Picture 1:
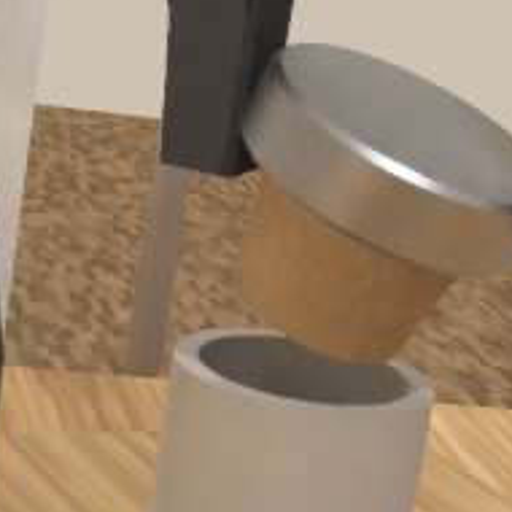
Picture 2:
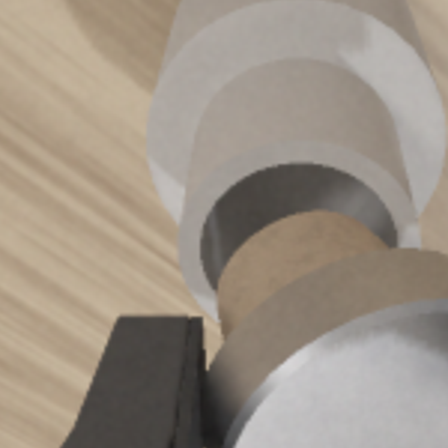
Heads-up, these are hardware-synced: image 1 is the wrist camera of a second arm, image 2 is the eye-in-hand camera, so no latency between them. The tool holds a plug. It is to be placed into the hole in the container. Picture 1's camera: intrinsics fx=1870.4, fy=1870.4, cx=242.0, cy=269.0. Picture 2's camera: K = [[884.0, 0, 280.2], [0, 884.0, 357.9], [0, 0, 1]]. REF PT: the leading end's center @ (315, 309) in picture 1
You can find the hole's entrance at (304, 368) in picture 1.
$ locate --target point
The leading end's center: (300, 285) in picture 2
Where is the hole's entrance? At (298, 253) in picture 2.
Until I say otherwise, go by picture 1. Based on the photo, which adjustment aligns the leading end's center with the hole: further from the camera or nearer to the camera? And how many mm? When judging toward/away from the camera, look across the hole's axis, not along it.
0.0 mm

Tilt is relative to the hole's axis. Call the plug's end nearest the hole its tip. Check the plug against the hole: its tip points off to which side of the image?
Left

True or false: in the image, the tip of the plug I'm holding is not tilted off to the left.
False

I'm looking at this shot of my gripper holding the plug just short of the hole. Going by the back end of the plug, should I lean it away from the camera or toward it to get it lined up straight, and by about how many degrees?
Away from the camera, 10°
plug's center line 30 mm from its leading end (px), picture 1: (413, 127)
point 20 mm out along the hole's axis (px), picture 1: (328, 232)
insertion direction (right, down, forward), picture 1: [-0.16, 0.96, 0.24]
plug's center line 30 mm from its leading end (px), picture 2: (382, 432)
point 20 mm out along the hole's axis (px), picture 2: (301, 332)
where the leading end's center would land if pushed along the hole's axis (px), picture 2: (299, 252)
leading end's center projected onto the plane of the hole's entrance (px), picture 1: (304, 368)
